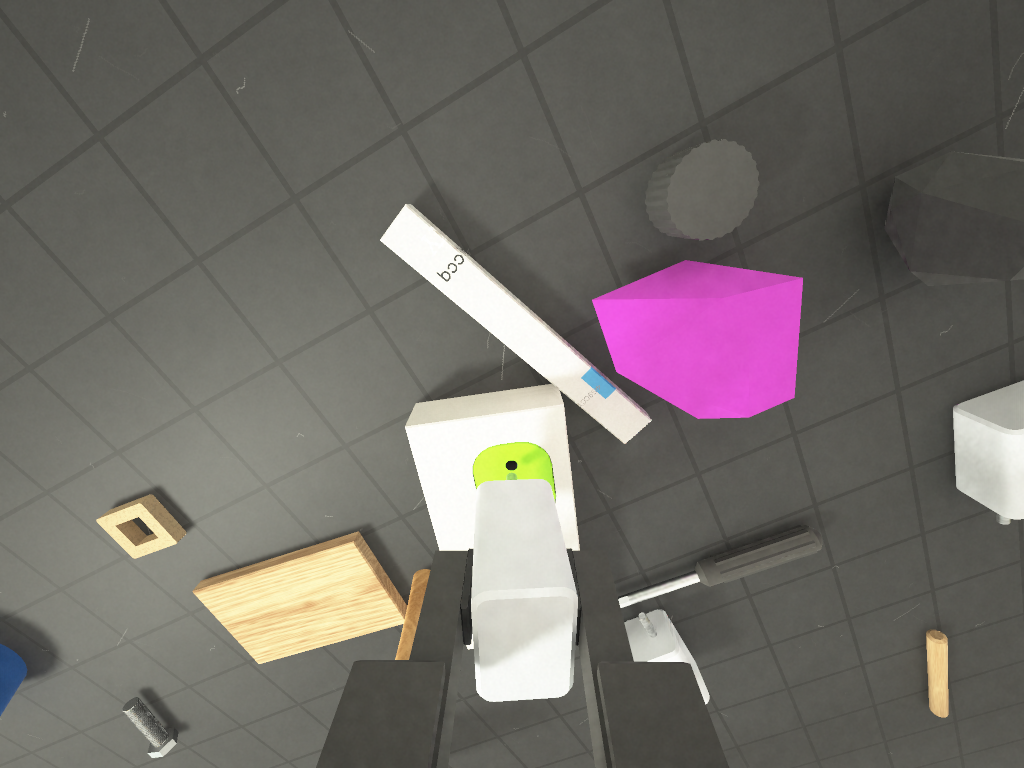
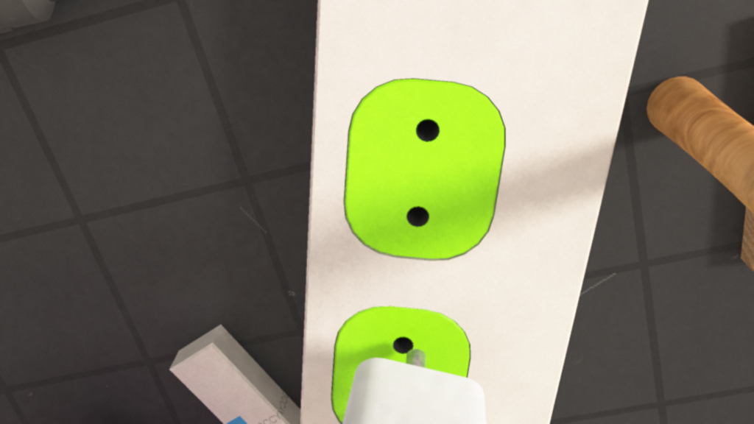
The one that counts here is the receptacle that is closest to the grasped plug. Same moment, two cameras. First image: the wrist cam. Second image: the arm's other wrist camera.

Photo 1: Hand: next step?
Swing the grasped plug's tail end 2° left, pivoting on its tip. Turn it 8° counterclockwise, as seen from its tail end. Shift the grasped plug 1.4 mm right and 1.8 mm towards the camera. Then slide it straight in.

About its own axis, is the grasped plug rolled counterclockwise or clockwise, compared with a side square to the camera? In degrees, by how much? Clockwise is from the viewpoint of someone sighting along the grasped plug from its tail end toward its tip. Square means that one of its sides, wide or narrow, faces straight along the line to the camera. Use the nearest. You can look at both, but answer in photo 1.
3° clockwise
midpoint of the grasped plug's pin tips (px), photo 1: (512,497)
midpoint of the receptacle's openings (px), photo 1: (515,485)
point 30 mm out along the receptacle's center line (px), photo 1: (517,540)
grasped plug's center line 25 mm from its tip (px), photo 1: (516,543)
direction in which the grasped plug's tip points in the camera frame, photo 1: [-0.05, -0.36, 0.93]
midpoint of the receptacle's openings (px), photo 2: (399,378)
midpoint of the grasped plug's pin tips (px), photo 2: (406,388)
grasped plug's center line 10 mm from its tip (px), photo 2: (404,418)
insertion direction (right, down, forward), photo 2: [0.05, -0.42, 0.91]
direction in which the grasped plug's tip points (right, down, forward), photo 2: [0.09, -0.43, 0.90]
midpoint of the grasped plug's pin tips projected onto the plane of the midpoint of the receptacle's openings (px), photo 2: (406,373)
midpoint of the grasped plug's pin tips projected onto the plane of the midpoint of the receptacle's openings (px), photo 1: (511,489)
